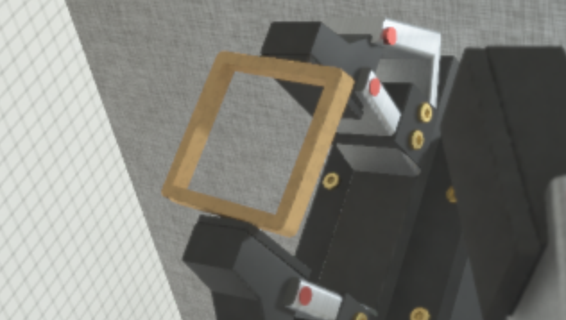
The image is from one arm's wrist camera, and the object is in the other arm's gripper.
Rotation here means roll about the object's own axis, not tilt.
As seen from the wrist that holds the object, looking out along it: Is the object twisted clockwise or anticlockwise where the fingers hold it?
anticlockwise
